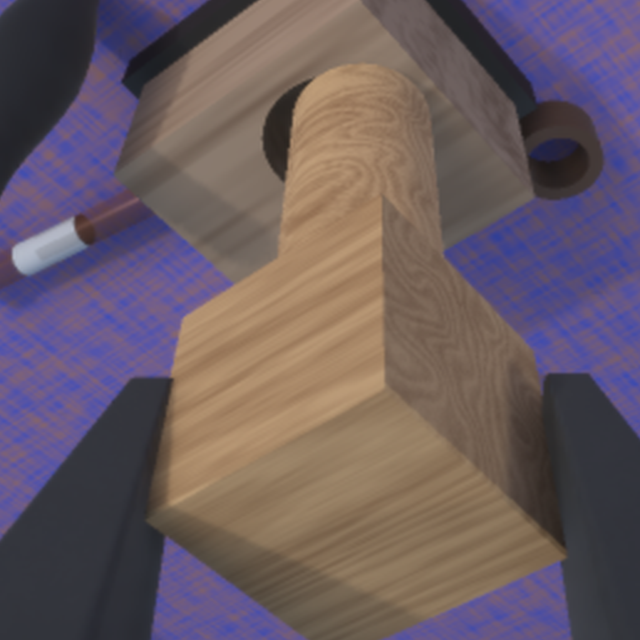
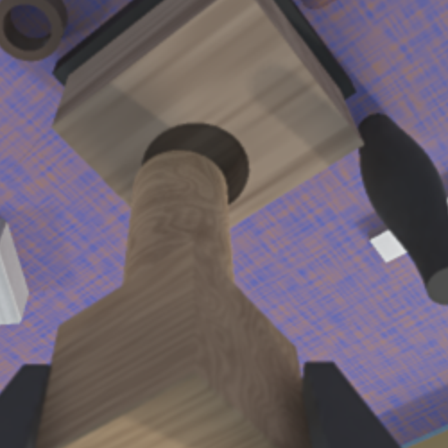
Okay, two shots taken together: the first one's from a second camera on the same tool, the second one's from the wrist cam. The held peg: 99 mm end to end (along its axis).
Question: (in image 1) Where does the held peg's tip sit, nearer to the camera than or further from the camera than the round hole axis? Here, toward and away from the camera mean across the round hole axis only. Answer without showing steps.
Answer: nearer
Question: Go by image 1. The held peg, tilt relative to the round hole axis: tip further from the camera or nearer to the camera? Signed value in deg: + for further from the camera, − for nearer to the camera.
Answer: +1
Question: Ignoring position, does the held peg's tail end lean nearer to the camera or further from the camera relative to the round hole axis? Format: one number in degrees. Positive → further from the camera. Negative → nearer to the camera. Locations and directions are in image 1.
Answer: -1
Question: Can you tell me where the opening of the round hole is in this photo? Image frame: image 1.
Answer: (339,141)
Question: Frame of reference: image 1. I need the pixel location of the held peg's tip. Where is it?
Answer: (361,123)
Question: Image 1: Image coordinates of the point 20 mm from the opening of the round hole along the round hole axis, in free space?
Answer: (337,198)
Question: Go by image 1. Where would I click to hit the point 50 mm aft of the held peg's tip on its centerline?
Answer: (359,283)
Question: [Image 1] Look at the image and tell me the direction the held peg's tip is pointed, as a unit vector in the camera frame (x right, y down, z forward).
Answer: [0.03, -0.52, 0.85]
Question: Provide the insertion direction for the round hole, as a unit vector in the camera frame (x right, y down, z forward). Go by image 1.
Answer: [0.03, -0.53, 0.85]
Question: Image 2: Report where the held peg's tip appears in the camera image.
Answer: (179,191)
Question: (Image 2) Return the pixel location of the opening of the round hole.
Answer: (195,170)
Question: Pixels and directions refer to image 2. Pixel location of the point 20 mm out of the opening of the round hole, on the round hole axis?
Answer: (196,207)
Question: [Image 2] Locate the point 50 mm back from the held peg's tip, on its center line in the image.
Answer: (178,301)
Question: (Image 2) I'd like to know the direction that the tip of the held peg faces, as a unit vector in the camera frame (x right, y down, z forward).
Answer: [0.03, -0.53, 0.85]
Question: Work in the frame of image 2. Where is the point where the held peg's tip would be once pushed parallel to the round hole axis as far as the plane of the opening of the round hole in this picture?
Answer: (179,187)
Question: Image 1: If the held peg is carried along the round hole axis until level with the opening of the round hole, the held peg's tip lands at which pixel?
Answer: (361,117)
